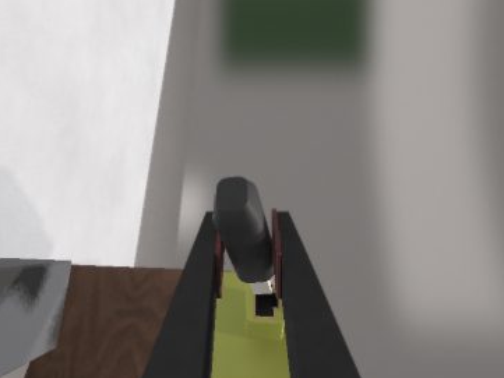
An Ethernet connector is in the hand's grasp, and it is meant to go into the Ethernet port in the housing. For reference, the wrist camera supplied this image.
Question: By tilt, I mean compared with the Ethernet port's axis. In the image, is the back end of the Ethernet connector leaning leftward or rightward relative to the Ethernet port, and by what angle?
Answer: Leftward, 10°
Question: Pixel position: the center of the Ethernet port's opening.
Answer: (264, 299)
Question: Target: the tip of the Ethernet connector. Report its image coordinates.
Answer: (262, 277)
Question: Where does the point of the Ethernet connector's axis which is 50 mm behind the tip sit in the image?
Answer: (236, 205)
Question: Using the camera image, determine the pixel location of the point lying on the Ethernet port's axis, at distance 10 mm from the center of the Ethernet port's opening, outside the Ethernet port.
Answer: (264, 289)
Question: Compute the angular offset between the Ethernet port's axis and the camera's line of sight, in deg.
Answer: 20°
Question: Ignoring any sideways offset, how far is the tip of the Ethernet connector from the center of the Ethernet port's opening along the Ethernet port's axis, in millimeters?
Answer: 21 mm
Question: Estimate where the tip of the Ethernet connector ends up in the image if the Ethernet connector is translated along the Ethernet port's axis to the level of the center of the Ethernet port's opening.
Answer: (261, 299)
